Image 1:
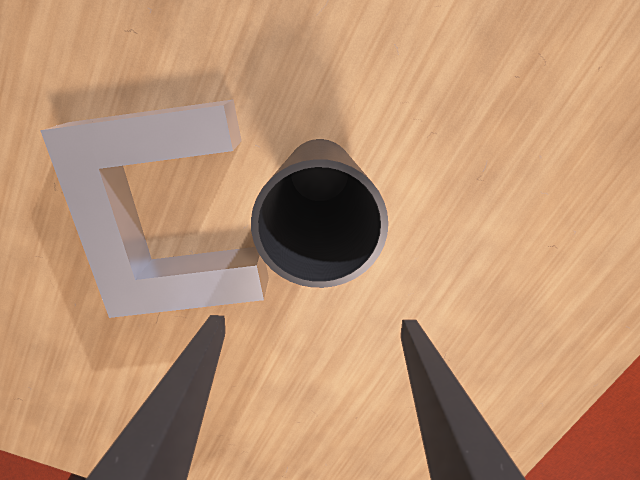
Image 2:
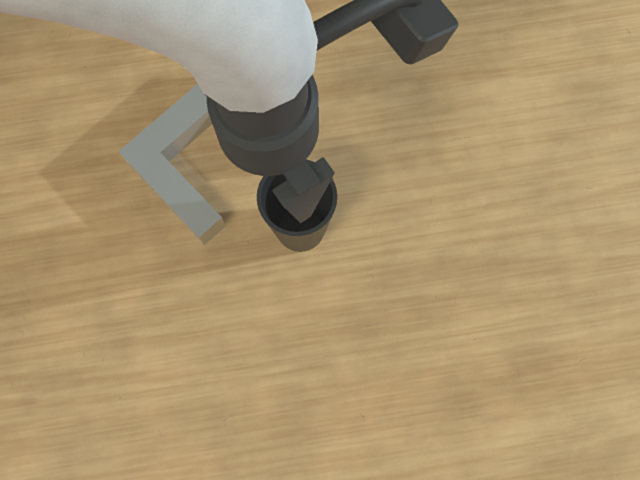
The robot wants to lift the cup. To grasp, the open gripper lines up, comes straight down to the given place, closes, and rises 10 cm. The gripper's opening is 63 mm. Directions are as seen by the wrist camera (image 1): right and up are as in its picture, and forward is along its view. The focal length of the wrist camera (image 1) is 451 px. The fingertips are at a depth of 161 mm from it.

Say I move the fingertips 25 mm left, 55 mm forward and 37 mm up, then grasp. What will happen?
It's held firmly, and lifts cleanly.

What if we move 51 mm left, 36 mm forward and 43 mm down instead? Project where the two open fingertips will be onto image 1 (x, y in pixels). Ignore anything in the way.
(125, 407) and (270, 410)

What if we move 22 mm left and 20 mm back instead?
(140, 336) and (342, 340)

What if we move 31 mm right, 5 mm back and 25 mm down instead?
(311, 398) and (492, 402)

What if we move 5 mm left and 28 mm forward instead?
(227, 311) and (376, 314)

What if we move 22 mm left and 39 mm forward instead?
(193, 307) and (335, 310)

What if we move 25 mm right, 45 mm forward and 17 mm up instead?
(301, 267) and (438, 270)

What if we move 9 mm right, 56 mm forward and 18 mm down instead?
(267, 340) and (398, 343)

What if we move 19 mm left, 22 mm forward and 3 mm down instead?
(189, 320) and (344, 324)
